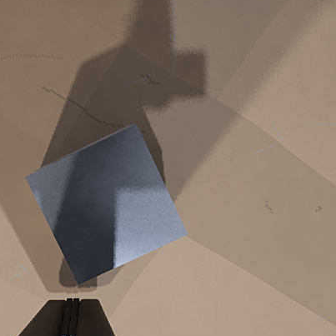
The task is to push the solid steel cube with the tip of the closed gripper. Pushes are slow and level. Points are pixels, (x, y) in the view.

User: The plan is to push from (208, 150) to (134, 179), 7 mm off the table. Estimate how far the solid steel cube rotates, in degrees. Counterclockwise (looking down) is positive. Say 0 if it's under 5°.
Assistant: 0
